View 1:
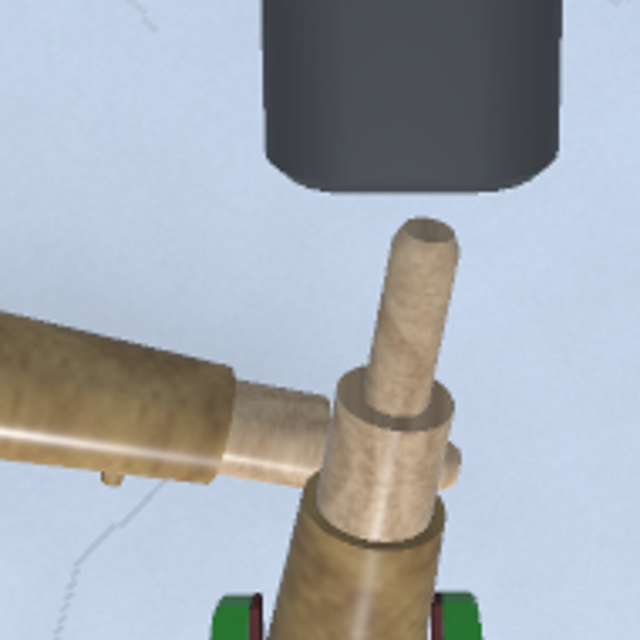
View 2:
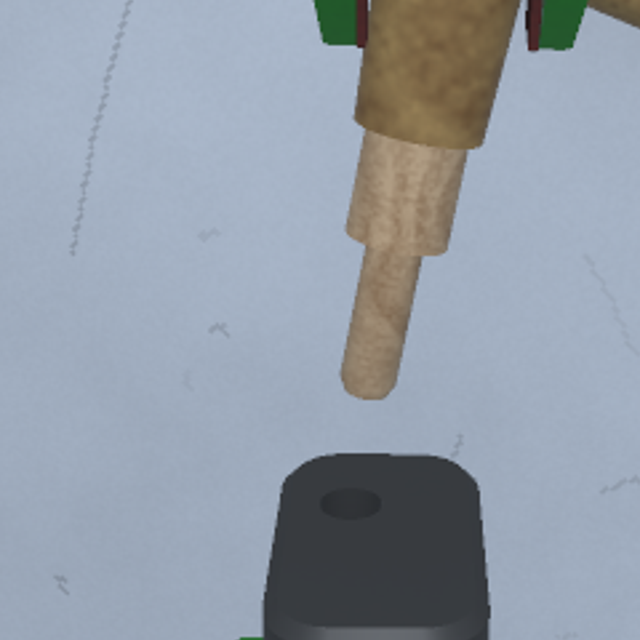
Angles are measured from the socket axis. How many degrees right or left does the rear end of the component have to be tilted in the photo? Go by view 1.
10° right.
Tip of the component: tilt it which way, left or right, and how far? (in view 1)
10° to the left
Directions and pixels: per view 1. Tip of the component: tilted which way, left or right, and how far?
10° to the right
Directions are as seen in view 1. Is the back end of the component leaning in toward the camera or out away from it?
away
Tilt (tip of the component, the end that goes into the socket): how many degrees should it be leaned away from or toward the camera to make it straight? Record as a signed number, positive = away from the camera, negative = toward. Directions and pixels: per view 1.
3°
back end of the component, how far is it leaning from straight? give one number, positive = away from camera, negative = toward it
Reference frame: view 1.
+3°
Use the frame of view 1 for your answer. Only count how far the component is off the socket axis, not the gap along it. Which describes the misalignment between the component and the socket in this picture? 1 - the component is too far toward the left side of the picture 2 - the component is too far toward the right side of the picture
1
